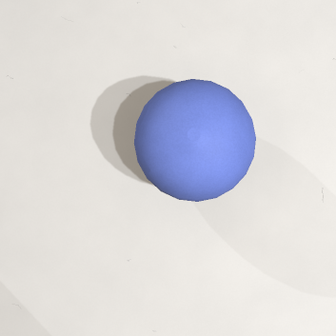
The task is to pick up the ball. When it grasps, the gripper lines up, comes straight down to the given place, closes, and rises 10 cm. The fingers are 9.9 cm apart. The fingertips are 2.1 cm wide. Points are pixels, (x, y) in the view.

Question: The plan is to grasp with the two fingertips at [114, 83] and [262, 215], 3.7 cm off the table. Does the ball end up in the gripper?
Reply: Yes.
